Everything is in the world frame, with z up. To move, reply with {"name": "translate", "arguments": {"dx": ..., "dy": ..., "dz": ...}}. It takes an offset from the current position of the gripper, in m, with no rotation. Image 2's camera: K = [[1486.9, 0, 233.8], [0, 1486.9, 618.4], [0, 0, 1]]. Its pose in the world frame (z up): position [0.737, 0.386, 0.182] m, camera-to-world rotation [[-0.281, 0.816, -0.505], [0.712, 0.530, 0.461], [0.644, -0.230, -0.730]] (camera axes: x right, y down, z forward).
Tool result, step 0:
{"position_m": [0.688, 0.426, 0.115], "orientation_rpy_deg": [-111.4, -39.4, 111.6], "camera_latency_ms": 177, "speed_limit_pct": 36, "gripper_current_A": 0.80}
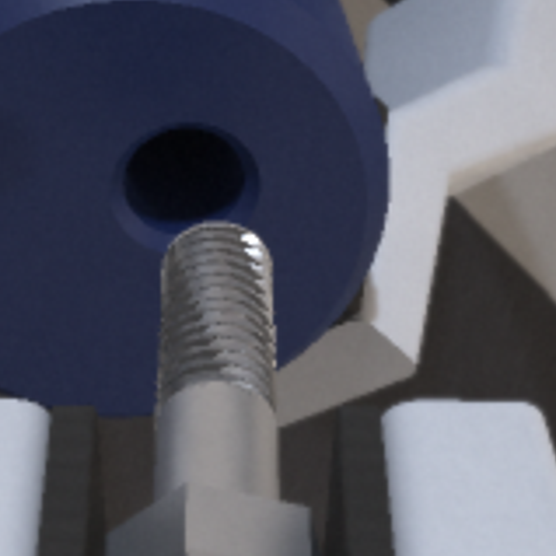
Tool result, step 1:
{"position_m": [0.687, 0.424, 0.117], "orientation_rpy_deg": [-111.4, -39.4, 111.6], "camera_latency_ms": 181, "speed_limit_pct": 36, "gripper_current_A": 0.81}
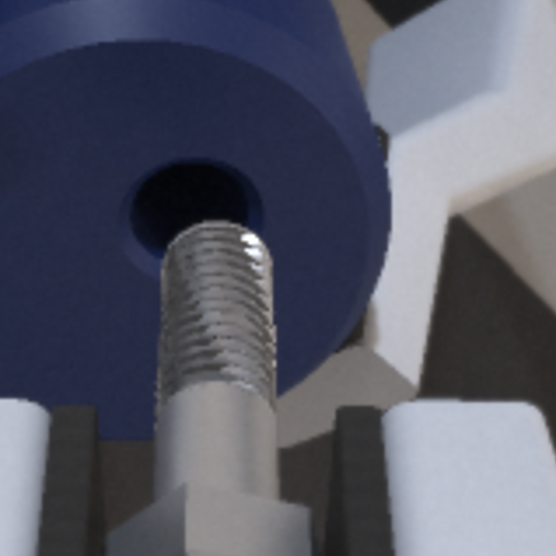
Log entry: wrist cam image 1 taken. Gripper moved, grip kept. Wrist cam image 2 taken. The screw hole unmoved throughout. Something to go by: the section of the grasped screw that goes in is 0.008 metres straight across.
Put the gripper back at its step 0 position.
{"name": "translate", "arguments": {"dx": 0.001, "dy": 0.002, "dz": -0.002}}

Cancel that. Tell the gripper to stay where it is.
{"name": "translate", "arguments": {"dx": 0.000, "dy": 0.000, "dz": 0.000}}
